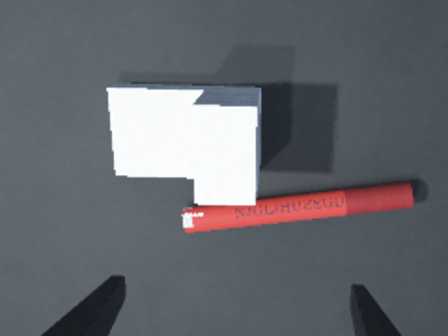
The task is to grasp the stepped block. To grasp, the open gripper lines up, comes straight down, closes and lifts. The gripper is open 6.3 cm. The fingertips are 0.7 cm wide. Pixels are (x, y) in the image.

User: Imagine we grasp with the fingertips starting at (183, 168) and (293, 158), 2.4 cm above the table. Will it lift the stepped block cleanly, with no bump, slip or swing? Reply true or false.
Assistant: true
